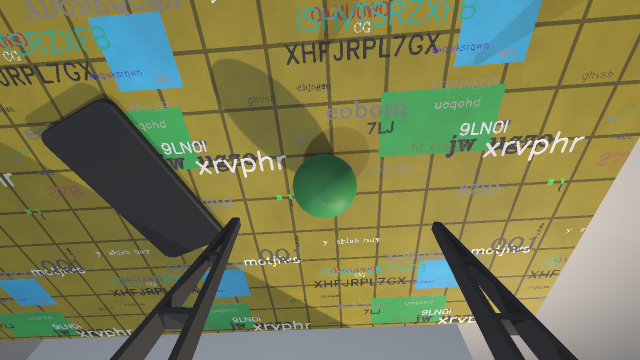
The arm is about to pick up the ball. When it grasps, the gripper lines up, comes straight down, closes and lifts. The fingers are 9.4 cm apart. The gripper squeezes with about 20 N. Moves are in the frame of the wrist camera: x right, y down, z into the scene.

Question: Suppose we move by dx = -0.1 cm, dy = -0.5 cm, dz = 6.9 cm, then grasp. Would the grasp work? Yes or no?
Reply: No

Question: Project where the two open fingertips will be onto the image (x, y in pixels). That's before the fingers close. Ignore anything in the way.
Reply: [266, 200] and [391, 202]

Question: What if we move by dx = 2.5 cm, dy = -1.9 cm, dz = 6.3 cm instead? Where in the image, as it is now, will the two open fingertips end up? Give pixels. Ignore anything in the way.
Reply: [300, 181] and [429, 184]

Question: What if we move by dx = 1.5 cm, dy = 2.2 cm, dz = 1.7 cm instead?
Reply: [277, 256] and [447, 260]

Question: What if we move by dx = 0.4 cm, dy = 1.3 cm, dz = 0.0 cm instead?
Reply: [248, 247] and [440, 251]

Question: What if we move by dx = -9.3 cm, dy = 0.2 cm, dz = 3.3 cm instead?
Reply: [103, 216] and [257, 219]
